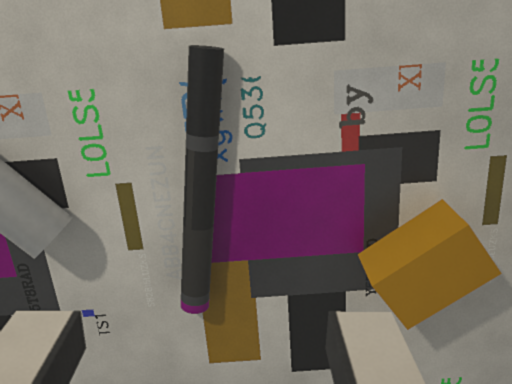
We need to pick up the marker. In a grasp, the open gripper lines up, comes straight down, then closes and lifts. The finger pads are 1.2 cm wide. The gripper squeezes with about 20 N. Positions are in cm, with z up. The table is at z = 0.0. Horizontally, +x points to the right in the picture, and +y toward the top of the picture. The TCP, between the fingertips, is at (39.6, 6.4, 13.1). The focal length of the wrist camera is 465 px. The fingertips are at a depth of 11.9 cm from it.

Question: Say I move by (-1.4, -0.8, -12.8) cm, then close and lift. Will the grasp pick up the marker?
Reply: Yes.
